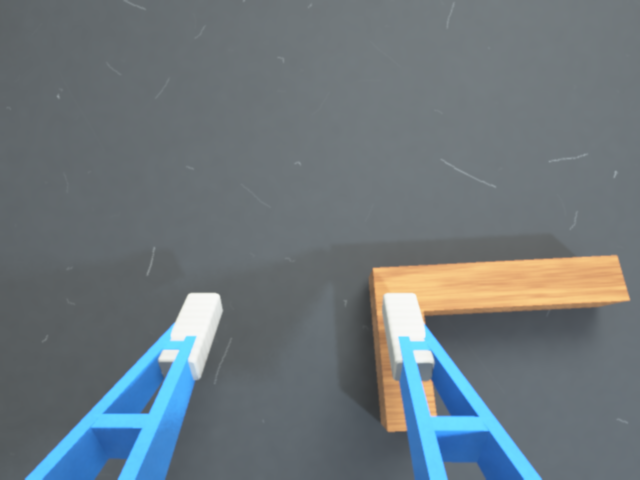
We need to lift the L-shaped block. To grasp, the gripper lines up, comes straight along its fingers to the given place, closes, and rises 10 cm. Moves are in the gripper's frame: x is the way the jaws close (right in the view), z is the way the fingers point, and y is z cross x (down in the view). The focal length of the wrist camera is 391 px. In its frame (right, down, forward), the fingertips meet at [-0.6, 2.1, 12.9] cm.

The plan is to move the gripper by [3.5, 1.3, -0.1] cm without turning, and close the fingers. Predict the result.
It's held firmly, and lifts cleanly.

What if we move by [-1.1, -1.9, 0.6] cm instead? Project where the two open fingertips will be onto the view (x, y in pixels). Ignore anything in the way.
[183, 243] and [349, 242]

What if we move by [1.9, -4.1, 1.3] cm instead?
[271, 170] and [449, 168]
